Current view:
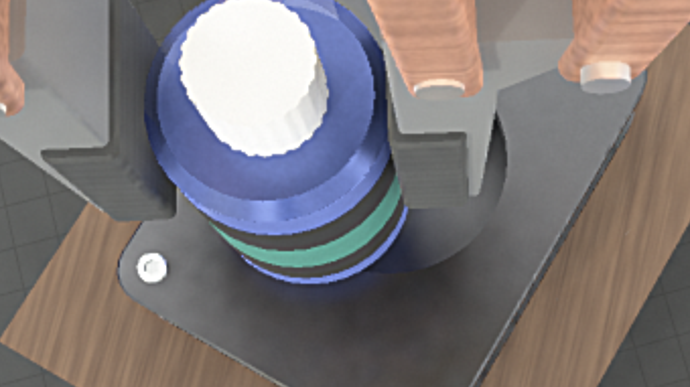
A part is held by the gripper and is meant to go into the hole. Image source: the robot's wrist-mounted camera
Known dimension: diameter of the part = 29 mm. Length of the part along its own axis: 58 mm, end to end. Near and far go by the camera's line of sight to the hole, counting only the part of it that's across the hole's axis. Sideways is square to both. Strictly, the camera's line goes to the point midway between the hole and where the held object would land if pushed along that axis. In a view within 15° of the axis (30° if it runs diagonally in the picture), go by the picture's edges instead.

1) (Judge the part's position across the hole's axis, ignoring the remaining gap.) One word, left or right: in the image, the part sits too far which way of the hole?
left
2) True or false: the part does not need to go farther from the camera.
False
